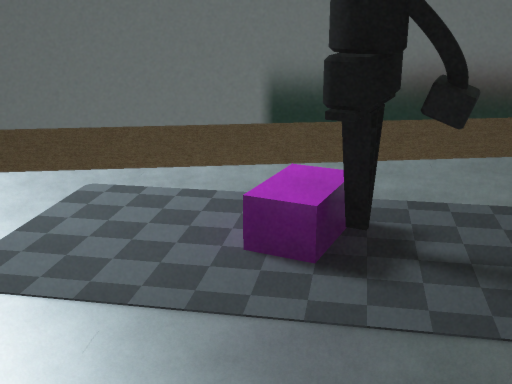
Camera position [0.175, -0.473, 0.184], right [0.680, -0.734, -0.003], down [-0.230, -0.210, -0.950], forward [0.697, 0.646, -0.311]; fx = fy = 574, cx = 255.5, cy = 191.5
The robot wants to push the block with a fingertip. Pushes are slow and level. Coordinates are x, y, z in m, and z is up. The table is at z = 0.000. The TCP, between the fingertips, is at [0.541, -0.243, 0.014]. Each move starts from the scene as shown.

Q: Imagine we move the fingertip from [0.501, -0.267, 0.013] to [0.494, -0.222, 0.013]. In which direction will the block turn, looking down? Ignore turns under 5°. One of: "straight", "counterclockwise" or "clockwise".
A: clockwise

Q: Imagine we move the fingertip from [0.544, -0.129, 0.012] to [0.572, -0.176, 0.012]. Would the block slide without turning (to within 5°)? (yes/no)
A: no

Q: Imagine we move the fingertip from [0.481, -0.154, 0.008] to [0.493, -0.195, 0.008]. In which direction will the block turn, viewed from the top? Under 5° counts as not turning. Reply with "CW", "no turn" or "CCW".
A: CCW

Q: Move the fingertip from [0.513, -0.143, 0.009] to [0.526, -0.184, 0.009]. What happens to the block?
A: It slides along with almost no turn.

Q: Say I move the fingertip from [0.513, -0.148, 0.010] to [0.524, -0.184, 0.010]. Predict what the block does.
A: It slides along with almost no turn.

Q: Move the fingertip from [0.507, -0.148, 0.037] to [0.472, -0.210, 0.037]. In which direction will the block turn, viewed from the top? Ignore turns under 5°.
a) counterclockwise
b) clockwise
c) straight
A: a

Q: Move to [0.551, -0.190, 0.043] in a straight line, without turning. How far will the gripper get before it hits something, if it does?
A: About 0.012 m

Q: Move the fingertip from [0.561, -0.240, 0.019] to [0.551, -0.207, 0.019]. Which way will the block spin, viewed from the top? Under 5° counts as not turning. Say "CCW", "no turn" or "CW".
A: CCW

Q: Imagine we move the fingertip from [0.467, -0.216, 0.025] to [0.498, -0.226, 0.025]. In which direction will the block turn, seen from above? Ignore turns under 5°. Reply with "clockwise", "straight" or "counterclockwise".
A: counterclockwise

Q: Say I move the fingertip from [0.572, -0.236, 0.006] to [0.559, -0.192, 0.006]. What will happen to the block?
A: It slides, and turns counterclockwise by about 25° (seen from above).

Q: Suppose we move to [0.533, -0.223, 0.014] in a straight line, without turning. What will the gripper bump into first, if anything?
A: The block
